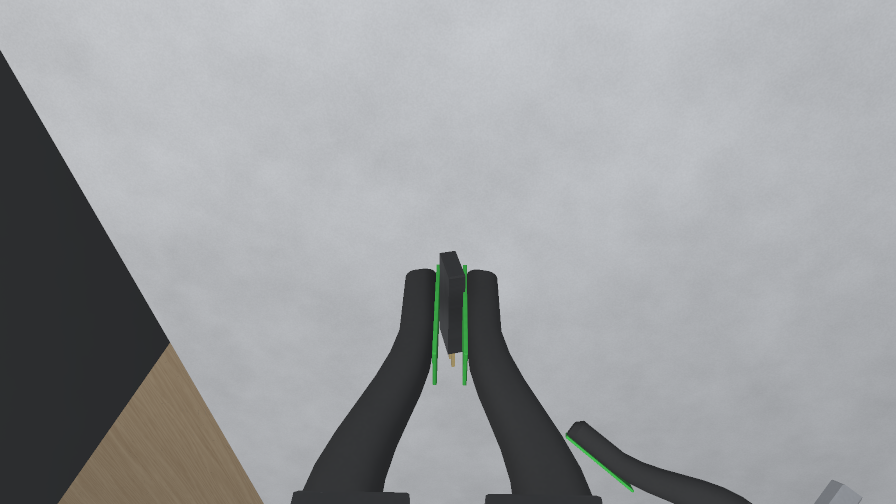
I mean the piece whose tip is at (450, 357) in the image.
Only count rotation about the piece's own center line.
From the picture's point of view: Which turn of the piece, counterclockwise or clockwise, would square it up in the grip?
Clockwise

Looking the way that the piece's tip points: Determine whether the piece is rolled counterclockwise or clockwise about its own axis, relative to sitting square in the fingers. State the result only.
Counterclockwise
